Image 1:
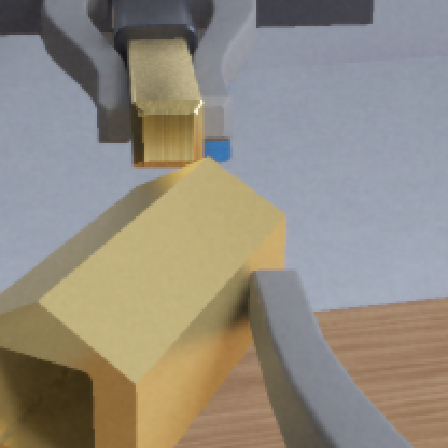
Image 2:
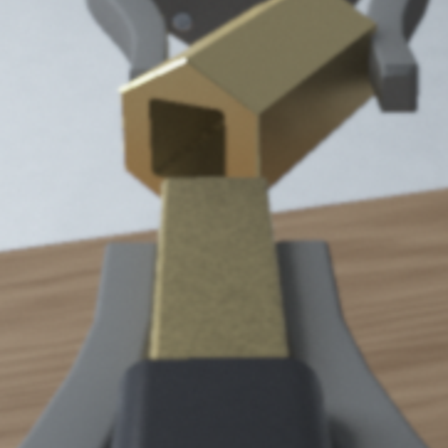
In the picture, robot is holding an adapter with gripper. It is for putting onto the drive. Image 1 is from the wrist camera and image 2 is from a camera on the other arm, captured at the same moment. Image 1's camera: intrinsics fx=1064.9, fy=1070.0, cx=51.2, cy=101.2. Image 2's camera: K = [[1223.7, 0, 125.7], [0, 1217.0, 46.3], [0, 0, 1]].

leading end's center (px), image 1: (209, 242)
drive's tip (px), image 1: (168, 138)
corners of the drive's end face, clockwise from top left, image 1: (138, 110), (198, 109), (198, 165), (139, 166)
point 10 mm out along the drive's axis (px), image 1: (172, 159)
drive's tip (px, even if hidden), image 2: (215, 217)
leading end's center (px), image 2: (187, 143)
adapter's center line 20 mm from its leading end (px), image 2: (247, 100)
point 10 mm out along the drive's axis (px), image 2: (214, 183)
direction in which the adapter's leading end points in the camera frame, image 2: [-0.53, 0.30, -0.80]
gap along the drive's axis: 32.8 mm
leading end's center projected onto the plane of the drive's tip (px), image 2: (184, 247)
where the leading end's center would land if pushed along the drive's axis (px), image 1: (191, 158)
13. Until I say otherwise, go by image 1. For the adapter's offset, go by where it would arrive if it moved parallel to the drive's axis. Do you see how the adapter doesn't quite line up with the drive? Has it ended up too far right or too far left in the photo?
It's ended up too far right.
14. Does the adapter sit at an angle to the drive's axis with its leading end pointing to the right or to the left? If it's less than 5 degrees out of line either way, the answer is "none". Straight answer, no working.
right
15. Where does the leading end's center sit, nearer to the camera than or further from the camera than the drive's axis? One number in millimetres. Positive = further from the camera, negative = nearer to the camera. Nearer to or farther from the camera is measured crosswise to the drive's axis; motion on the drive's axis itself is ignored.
4.6
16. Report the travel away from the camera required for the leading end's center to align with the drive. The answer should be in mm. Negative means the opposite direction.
-4.6
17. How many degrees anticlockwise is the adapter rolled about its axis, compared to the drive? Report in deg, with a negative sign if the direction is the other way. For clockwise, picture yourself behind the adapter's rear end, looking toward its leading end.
0
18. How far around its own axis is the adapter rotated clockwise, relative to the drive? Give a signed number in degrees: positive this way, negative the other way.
0
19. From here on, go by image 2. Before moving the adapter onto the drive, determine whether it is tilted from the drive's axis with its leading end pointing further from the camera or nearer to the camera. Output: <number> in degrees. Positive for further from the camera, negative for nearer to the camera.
1
